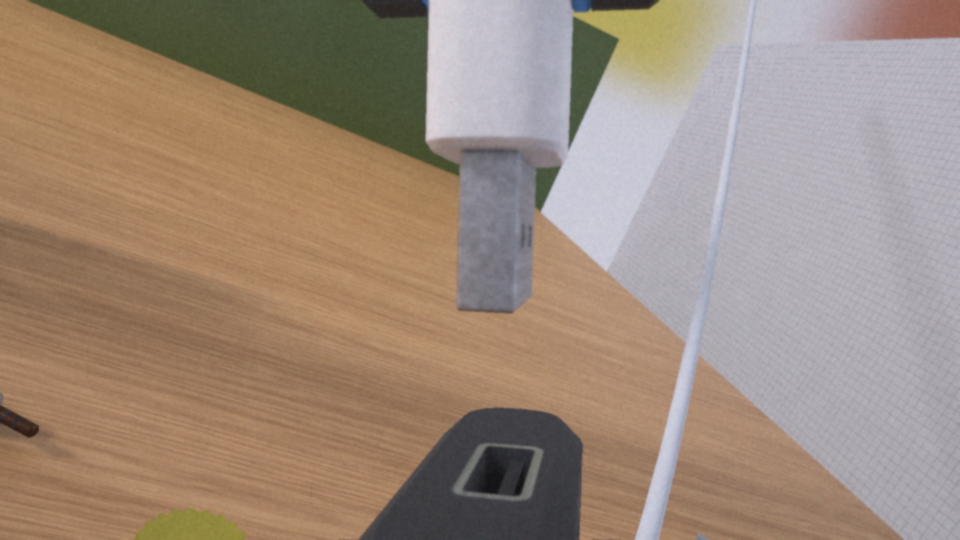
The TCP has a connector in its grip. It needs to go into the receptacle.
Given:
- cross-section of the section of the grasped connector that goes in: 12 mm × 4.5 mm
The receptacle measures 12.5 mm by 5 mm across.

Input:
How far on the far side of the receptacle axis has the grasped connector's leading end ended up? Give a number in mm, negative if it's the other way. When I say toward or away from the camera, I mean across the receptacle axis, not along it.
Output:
-5

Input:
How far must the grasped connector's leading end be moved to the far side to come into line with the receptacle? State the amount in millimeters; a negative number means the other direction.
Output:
5

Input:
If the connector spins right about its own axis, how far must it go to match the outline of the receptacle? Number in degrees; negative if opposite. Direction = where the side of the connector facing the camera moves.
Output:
0

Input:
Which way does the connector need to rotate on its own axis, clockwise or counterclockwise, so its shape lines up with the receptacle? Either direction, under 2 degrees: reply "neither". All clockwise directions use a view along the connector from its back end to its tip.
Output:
neither

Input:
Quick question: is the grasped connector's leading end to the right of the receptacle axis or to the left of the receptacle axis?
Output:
left

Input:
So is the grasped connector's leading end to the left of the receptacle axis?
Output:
yes

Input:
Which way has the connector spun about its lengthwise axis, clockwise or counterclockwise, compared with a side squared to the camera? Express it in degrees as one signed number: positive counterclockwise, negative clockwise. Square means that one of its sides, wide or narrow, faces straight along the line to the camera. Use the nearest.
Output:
-9
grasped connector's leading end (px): (497, 304)
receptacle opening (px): (501, 469)
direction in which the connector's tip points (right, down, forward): [-0.03, 1.00, 0.06]
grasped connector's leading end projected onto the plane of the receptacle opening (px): (491, 491)
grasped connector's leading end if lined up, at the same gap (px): (506, 298)
